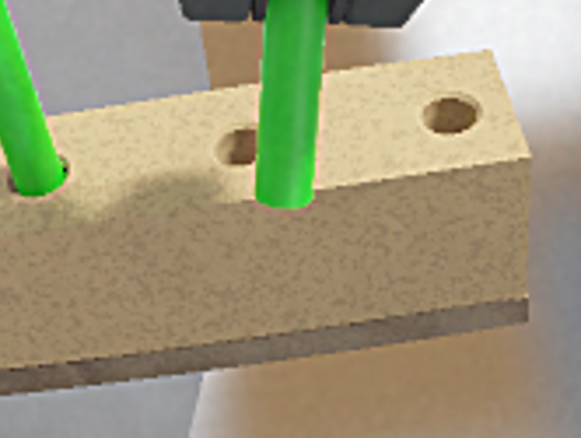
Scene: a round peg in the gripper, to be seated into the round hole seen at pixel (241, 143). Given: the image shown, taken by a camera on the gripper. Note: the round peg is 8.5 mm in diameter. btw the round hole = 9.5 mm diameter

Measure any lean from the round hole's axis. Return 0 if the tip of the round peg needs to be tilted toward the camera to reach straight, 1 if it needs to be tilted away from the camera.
1
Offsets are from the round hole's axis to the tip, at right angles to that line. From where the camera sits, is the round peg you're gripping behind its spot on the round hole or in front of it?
In front
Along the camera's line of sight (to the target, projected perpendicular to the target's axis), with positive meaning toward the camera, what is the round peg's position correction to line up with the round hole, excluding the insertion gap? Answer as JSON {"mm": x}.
{"mm": -24.3}
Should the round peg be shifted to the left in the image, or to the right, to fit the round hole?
It should be shifted to the left.
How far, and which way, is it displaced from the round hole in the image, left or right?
4.9 mm right
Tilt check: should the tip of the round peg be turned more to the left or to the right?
right
